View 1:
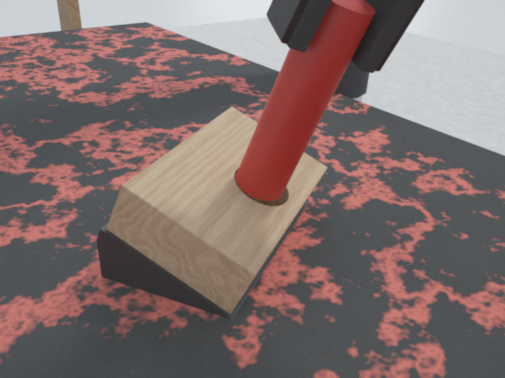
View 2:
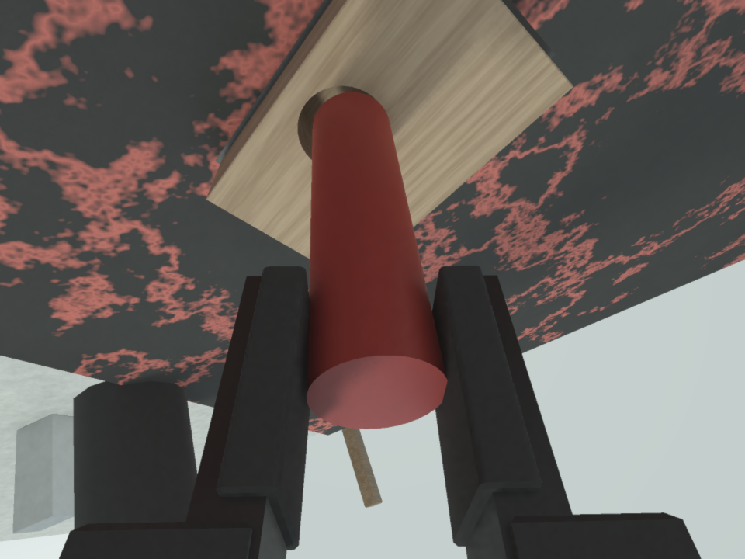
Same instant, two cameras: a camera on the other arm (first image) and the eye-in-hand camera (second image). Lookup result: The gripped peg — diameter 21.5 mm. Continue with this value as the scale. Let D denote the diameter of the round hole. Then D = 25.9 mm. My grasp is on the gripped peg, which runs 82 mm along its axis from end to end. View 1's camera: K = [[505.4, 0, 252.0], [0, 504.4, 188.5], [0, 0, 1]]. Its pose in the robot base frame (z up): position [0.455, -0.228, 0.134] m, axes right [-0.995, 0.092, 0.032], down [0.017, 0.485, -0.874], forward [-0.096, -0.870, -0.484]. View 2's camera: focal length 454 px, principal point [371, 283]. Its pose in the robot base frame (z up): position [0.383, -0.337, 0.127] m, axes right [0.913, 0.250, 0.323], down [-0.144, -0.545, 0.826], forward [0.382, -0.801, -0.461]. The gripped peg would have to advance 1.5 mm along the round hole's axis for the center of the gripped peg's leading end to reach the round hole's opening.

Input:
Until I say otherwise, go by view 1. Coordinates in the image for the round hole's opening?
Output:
[261, 184]
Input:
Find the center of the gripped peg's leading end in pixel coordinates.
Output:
[259, 183]
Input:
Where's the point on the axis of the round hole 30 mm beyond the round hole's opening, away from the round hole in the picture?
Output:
[292, 130]
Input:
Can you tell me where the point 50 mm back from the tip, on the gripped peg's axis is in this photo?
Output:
[306, 82]
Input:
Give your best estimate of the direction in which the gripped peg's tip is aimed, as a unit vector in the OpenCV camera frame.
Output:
[-0.34, 0.74, 0.58]
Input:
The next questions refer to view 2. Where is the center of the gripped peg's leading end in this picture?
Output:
[351, 130]
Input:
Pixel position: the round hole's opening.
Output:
[343, 132]
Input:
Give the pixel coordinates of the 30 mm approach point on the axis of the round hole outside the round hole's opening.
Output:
[341, 192]
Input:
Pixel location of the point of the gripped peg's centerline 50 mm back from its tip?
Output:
[363, 252]
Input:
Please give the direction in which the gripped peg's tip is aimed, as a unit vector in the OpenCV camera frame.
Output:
[-0.08, -0.72, 0.69]
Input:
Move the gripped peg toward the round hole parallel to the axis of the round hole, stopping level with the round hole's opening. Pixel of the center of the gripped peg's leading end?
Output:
[351, 128]
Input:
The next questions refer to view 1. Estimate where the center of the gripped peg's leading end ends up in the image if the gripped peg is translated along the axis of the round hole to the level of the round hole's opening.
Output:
[258, 186]
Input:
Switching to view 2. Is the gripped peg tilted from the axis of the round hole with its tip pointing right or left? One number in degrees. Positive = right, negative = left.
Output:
-3
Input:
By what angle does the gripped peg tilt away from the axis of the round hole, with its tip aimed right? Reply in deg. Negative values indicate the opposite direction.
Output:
-3
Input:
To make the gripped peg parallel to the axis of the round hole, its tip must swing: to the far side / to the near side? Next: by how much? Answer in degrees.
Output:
far side, 1°
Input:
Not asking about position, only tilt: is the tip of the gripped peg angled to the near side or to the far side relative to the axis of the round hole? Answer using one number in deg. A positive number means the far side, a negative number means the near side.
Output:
-1
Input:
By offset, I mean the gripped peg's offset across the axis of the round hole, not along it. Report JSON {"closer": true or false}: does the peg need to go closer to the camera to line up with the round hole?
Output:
{"closer": false}
